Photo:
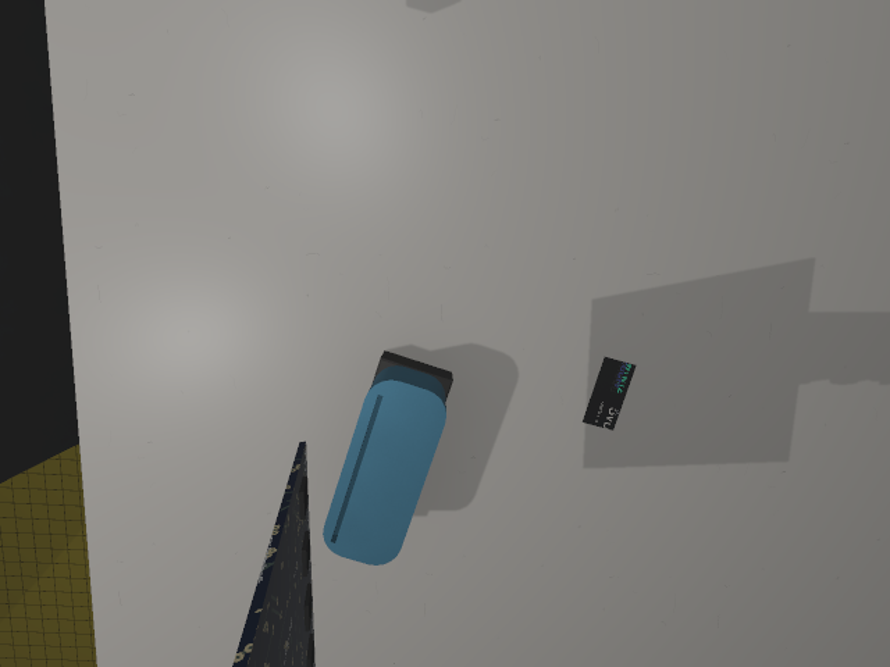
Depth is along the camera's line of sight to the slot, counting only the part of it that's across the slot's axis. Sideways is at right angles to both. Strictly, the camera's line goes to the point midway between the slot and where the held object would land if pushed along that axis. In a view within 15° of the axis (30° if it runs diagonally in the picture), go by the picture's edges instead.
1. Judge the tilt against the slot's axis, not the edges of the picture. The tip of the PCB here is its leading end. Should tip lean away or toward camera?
toward

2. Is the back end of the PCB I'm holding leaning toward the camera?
Yes.

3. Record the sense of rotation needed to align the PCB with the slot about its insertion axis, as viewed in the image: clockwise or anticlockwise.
clockwise

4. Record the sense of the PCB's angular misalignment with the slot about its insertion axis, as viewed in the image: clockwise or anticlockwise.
anticlockwise

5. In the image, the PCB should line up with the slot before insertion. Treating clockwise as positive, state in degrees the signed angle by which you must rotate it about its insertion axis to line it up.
+18.0°

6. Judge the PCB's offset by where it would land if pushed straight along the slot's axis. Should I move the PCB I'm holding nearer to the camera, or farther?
I should move it farther.

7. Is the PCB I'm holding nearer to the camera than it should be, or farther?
It's nearer than it should be.

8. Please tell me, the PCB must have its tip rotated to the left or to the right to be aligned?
To the right.
